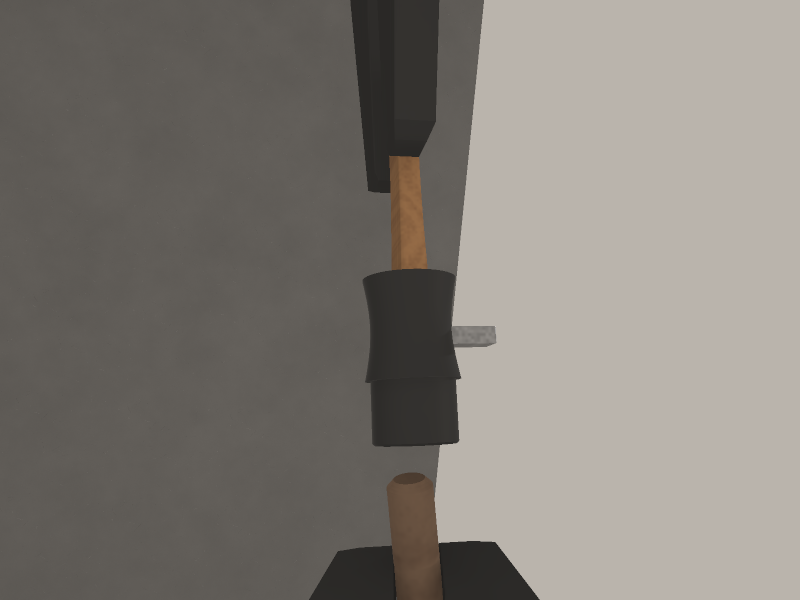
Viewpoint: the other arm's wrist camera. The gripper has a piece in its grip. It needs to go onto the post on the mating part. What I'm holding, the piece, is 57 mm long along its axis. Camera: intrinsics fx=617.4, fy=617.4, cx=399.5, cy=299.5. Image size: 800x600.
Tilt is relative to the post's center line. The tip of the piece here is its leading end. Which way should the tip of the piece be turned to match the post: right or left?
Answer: Right

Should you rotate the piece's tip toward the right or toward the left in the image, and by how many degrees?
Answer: Toward the right, 3°

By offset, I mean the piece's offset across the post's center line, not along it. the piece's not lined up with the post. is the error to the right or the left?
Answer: to the right

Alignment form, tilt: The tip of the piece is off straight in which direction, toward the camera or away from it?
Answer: The tip is off straight by 15° toward the camera.
